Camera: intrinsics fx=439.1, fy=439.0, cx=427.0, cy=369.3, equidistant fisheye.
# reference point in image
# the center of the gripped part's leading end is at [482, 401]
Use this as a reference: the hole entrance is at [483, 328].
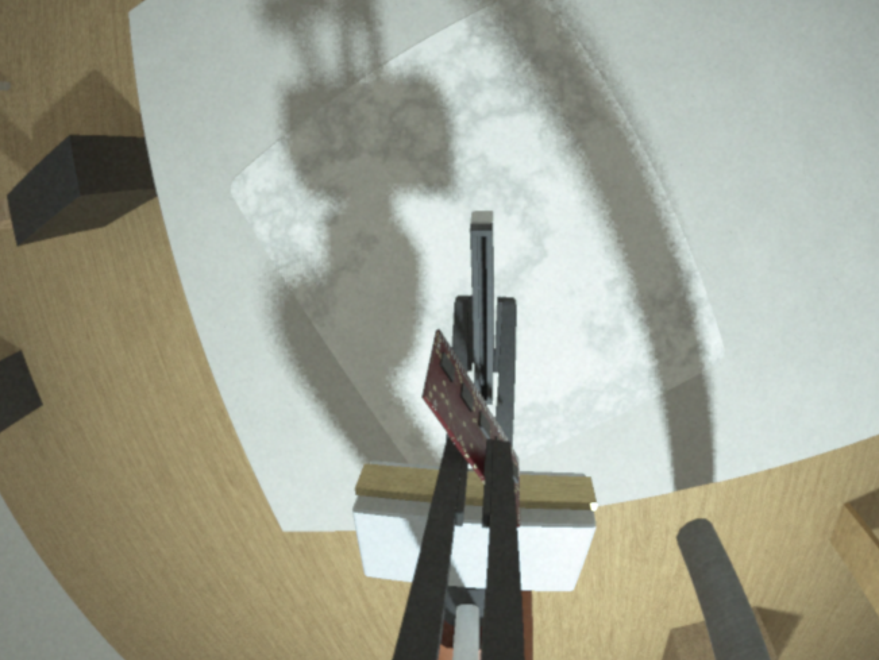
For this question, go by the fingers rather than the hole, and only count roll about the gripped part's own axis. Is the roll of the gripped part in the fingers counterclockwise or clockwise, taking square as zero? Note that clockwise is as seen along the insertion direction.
counterclockwise
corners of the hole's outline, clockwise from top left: [476, 236], [486, 236], [487, 401], [479, 401]

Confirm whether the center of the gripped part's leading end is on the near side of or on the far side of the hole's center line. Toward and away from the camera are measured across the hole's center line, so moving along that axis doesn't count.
far side

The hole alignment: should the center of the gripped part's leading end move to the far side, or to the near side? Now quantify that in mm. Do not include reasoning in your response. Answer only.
near side, 23 mm
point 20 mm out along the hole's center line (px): [482, 359]
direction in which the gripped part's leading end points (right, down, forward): [0.13, -0.61, 0.79]

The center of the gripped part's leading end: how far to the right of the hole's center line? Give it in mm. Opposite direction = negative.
+1

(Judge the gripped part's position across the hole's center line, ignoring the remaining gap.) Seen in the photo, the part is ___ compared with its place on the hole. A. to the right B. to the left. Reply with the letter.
A
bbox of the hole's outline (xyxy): [476, 236, 487, 401]
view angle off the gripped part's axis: 41°

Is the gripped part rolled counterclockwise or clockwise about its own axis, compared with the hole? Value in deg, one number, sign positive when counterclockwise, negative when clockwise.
+25
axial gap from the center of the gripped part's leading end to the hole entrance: 15 mm
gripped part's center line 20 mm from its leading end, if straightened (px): [480, 439]
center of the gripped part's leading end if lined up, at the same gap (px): [482, 351]
